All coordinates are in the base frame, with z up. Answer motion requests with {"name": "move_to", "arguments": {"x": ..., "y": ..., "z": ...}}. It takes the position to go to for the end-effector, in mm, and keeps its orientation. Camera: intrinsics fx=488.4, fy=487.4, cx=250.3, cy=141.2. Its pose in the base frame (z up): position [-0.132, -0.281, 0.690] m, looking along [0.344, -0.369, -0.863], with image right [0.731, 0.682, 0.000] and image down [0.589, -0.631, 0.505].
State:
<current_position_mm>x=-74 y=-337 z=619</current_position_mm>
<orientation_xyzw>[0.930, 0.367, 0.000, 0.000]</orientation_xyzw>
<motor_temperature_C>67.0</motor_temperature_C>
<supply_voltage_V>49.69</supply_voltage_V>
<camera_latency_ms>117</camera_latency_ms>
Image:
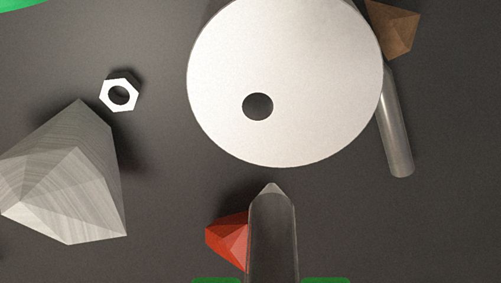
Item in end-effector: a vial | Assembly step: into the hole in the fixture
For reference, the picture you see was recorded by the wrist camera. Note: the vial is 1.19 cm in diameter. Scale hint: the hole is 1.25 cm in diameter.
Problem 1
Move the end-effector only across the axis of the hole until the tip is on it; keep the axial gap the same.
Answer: {"name": "move_to", "arguments": {"x": -73, "y": -343, "z": 619}}

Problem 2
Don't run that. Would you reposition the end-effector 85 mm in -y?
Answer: {"name": "move_to", "arguments": {"x": -74, "y": -422, "z": 619}}
